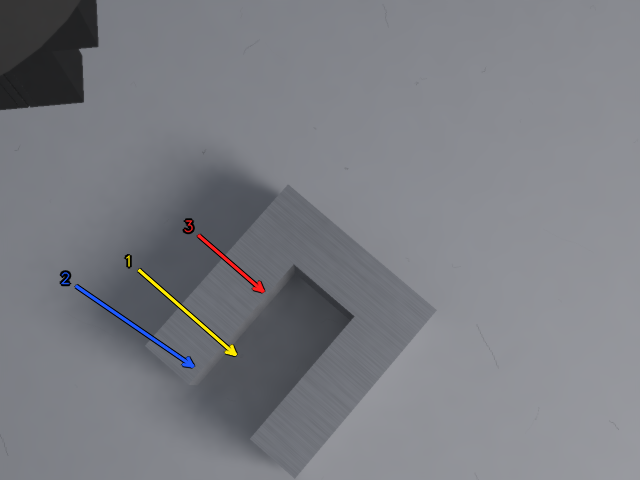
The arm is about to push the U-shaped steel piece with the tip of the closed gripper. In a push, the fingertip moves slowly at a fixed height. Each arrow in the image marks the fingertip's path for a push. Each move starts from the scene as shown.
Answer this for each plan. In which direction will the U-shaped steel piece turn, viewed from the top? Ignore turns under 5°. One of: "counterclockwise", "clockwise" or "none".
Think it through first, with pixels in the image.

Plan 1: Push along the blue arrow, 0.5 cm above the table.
Center of mass: (300, 321)
Path: (76, 286) to (192, 365)
Looking along the push, its line passes 3.7 cm right of the center of mass.
Pushing on the right turns it counterclockwise.
Answer: counterclockwise

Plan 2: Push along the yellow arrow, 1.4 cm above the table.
Center of mass: (300, 321)
Path: (139, 270) to (235, 354)
Looking along the push, its line passes 2.6 cm right of the center of mass.
Pushing on the right turns it counterclockwise.
Answer: counterclockwise
